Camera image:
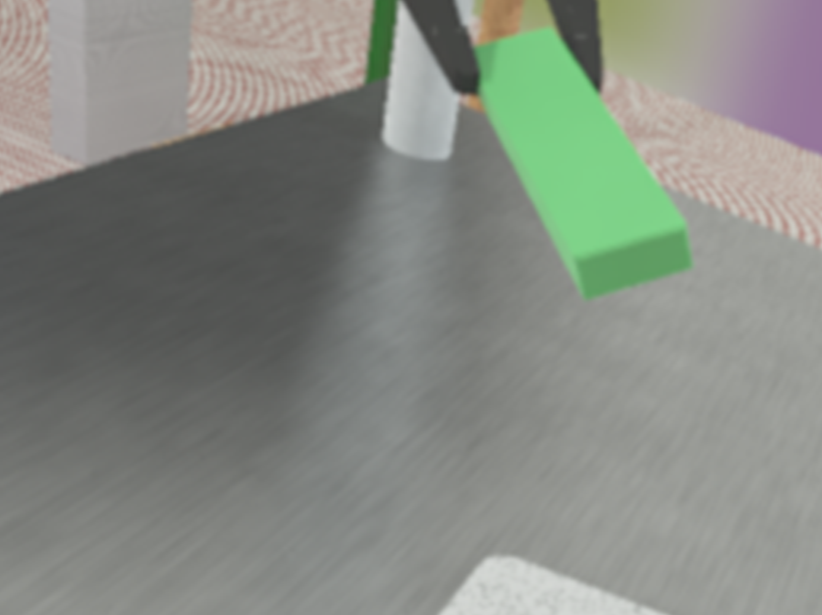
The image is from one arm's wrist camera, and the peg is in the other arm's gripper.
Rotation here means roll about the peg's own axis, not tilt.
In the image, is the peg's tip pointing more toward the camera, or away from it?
Toward
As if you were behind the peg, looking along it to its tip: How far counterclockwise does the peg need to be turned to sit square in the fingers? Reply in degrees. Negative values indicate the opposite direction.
+17.1
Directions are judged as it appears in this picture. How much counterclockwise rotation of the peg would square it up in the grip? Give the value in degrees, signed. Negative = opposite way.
-17.1
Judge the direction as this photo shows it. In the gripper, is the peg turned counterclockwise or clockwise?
Counterclockwise
